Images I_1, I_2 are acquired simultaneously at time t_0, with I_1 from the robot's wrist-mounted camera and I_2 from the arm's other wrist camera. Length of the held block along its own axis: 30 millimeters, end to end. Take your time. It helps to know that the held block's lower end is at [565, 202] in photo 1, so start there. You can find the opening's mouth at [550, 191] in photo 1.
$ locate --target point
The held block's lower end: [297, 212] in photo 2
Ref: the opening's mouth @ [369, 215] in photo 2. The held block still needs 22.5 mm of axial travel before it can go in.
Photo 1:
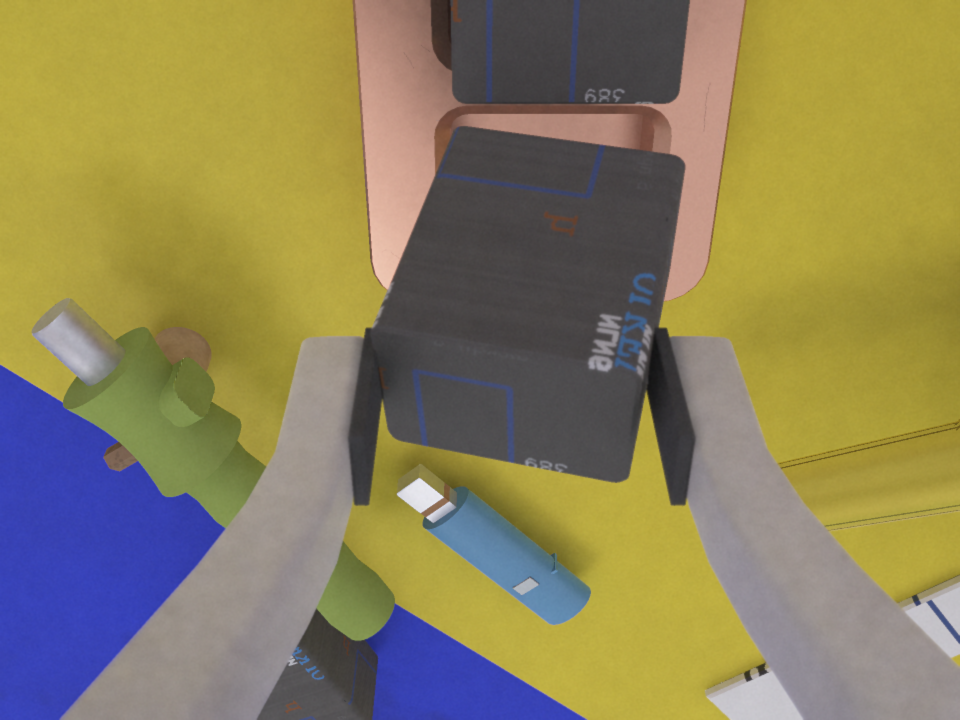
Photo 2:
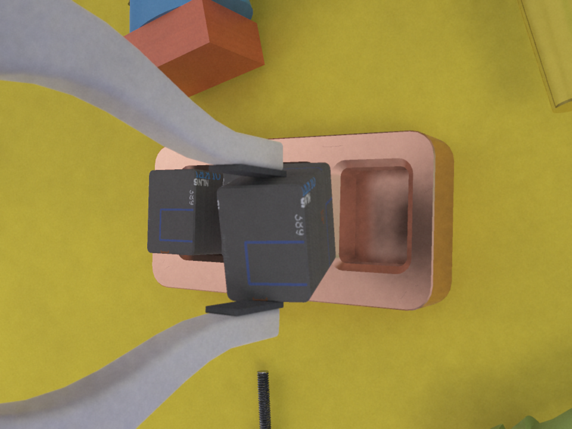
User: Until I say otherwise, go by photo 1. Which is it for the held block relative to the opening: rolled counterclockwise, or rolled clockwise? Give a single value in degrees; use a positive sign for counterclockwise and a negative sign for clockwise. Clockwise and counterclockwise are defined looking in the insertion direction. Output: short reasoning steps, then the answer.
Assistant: Across its leading end, its midline runs from [460, 186] to [674, 218]
Matched to the opening, that would run from [460, 186] to [674, 218]
So it's rolled about 0°
=> 0
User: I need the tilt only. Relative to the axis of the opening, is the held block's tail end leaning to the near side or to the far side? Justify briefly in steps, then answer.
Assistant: Leading end at [565, 202]
20 mm back along its center line: [526, 334]
If it were straight, that would be at [578, 296]
The difference has a component of 38.9 px to the far side
At about 8.4 px/mm, that's 38.9 / 8.4 = 4.6 mm
Its tail end leans asin(4.6 / 20) = 13° that way, so its leading end points to the near side
=> Far side
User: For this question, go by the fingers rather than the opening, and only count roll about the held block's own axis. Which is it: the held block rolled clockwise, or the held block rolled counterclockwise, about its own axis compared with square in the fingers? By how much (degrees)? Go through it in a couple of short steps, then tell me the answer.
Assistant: Across its leading end, its midline runs from [460, 186] to [674, 218]
Square in the fingers, that would run from [460, 183] to [673, 221]
So it's rolled about 2° counterclockwise
=> 2 degrees counterclockwise
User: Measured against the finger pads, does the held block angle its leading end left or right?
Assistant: Right
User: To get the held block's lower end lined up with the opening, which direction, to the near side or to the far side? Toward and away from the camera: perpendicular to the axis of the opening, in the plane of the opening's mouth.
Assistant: Far side
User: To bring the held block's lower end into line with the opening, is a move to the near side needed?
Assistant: No
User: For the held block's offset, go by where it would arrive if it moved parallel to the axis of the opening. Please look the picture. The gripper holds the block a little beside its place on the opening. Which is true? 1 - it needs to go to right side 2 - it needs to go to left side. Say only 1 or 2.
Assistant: 2
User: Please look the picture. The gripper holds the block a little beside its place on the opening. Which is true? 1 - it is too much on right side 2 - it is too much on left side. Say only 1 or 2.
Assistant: 1
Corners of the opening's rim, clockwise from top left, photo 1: [449, 120], [658, 120], [644, 257], [451, 257]
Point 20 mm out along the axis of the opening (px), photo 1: [559, 266]
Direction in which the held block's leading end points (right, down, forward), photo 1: [0.25, -0.76, 0.60]
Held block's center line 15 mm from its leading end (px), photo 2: [281, 227]
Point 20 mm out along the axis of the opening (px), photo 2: [336, 213]
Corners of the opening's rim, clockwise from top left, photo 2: [337, 167], [406, 165], [404, 267], [335, 263]
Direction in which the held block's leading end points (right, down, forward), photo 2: [0.26, -0.23, 0.94]
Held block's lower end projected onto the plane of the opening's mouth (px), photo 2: [337, 214]
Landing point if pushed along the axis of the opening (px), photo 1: [554, 122]
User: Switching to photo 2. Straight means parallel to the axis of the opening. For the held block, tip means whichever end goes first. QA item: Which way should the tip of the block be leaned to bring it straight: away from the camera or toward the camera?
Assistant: The tip should be leaned 17° toward the camera.
